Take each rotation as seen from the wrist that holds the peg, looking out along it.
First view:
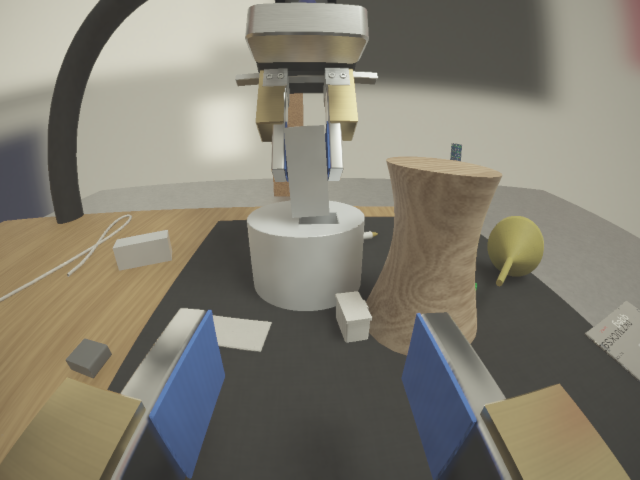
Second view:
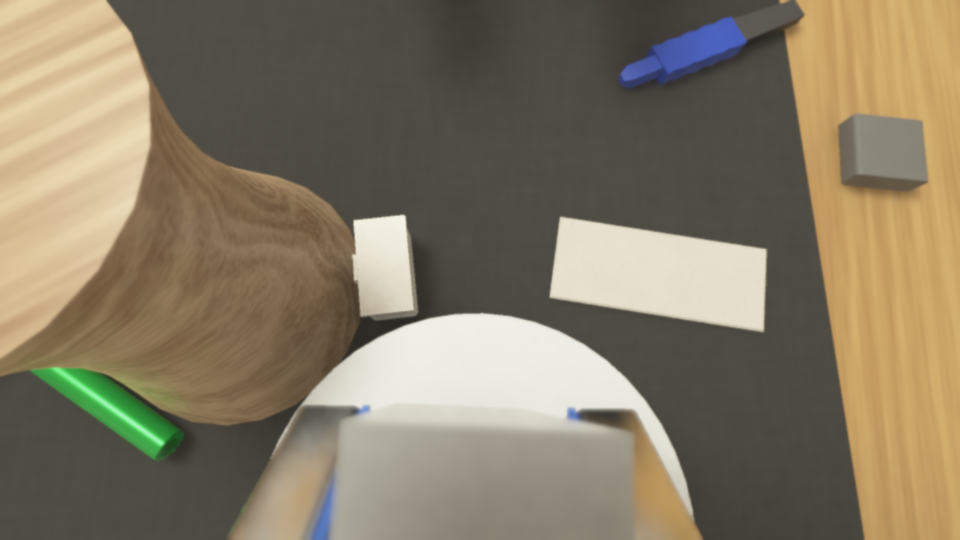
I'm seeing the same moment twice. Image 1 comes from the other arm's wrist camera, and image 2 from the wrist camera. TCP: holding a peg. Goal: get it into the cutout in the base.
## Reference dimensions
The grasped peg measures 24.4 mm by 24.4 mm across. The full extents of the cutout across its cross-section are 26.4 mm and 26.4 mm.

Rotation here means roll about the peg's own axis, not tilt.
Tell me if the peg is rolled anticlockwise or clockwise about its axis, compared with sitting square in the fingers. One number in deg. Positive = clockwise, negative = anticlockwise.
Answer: 2
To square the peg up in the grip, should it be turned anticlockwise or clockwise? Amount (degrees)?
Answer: 2° anticlockwise
